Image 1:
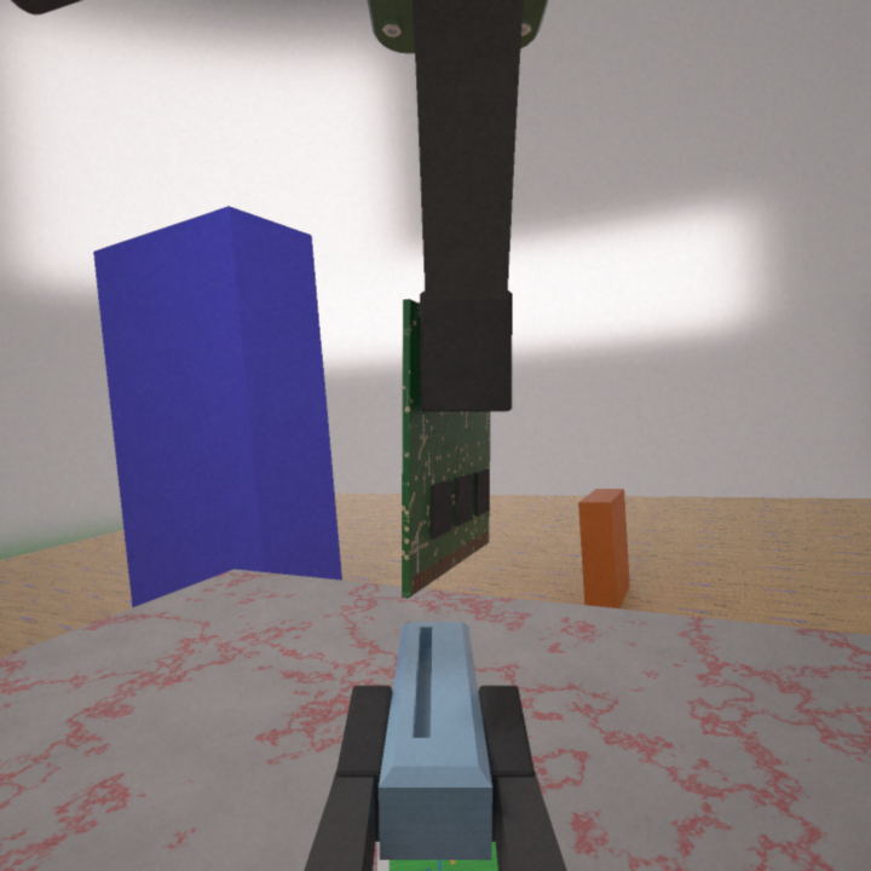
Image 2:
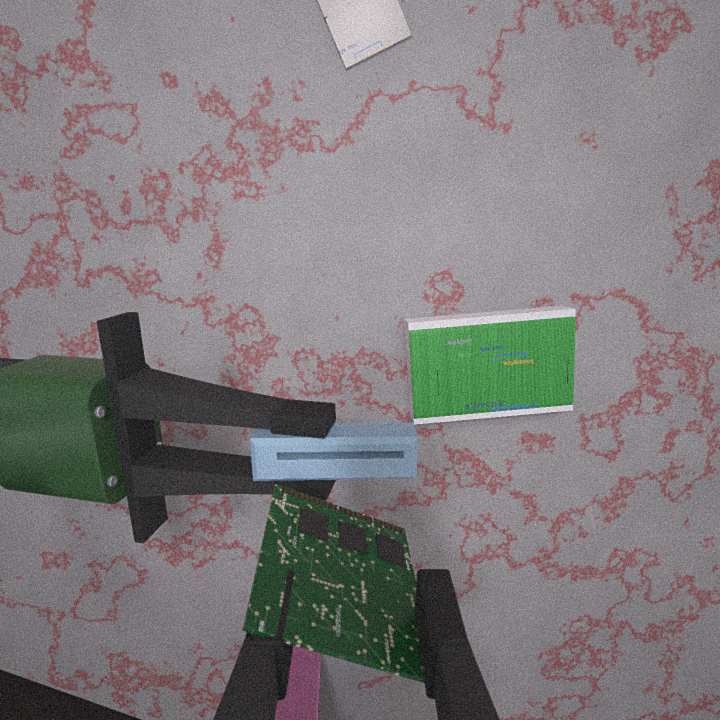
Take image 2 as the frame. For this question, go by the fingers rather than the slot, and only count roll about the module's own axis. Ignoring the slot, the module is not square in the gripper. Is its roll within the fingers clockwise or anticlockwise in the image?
Clockwise
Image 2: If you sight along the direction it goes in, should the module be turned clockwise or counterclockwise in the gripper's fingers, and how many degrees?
Counterclockwise, 24 degrees
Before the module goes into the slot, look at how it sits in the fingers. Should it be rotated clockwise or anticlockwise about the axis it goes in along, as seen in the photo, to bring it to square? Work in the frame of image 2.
It should be rotated anticlockwise.
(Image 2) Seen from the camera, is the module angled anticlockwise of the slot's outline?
No
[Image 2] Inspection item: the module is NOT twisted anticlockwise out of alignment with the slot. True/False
True
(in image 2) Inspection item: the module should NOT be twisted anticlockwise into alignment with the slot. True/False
False
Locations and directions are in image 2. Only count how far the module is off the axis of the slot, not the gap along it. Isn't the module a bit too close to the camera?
No
